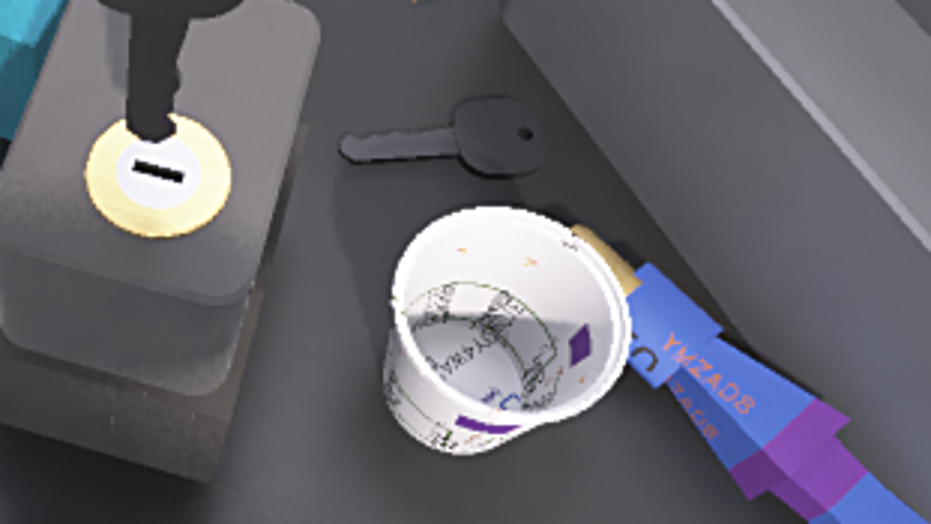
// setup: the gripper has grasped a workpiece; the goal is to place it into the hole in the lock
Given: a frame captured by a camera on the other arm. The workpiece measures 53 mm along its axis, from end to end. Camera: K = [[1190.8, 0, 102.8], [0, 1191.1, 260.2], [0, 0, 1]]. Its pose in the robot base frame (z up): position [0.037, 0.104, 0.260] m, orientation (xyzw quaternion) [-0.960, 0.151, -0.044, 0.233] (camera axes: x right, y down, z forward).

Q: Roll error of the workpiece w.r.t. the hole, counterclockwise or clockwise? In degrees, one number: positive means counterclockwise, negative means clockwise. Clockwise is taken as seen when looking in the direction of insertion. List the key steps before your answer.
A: Across its tip, its midline runs from (143, 137) to (159, 138)
Matched to the hole, that would run from (143, 135) to (159, 139)
So it's rolled about 11° counterclockwise
=> 11
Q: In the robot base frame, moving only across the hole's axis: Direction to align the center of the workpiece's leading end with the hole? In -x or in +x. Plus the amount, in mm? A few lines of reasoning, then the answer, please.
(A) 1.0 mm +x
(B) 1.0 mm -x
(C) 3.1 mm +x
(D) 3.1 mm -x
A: Move right ≈ 1.6 mm, along [0.91, -0.41, 0.00]
Move away from the camera ≈ 4.0 mm, along [0.41, 0.91, 0.00]
x: 1.6 × 0.91 + 4.0 × 0.41 = 3.1 mm
=> C
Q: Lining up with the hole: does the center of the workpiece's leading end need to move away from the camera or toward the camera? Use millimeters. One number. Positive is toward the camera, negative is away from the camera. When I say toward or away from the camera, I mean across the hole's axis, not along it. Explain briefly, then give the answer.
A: Tip at (151, 137), hole at (158, 171)
Gap along the axis ≈ 16.3 mm
Pushed straight in, it lands at (146, 190)
Its miss has a component of 20.0 px toward the camera
Scale that way ≈ 5.01 px/mm
Offset = 20.0 / 5.01 = 4.0 mm
=> -4.0
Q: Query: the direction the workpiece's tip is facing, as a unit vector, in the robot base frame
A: [-0.01, -0.03, -1.00]
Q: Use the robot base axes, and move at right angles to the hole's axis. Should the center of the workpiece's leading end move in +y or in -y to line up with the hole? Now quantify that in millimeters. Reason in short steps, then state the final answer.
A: Move right ≈ 1.6 mm, along [0.91, -0.41, 0.00]
Move away from the camera ≈ 4.0 mm, along [0.41, 0.91, 0.00]
y: 1.6 × -0.41 + 4.0 × 0.91 = 3.0 mm
=> +y, 3.0 mm
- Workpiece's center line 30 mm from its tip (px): (162, 11)
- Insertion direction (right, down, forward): [-0.01, 0.46, 0.89]
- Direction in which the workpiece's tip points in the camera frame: [-0.01, 0.48, 0.88]
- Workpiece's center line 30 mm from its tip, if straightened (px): (162, 15)
